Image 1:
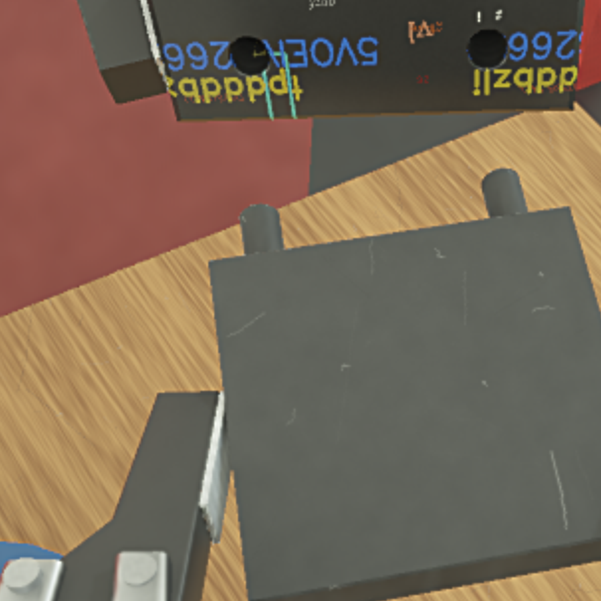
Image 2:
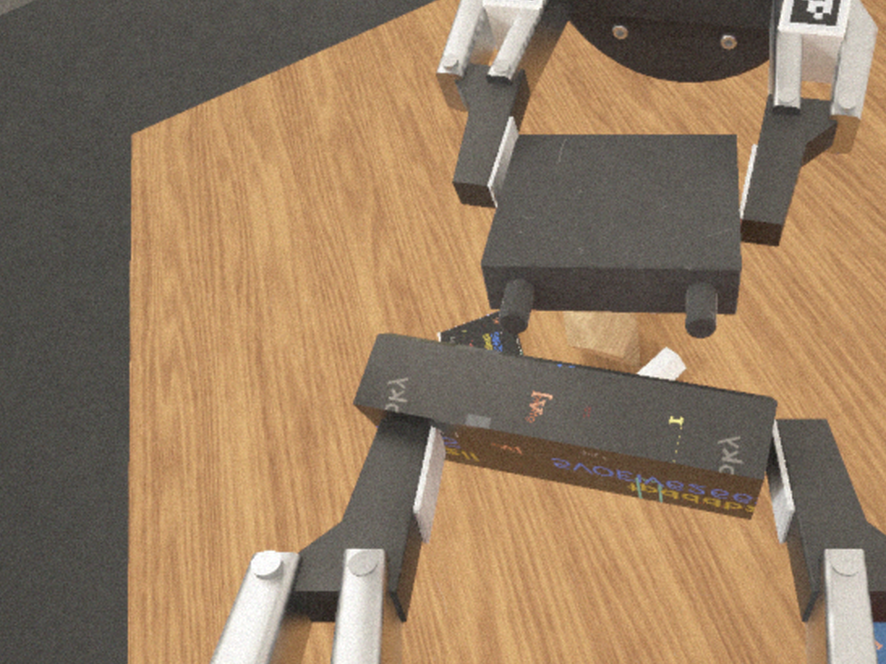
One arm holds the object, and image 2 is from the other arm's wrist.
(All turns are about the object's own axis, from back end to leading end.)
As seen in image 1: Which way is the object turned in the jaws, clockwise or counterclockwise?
clockwise
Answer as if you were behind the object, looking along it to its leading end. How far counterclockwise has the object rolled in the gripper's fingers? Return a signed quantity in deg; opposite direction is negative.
-2
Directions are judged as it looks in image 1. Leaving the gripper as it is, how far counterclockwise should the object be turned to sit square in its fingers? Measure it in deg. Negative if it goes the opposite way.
2
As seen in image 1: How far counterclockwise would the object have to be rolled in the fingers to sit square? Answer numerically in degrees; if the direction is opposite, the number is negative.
2
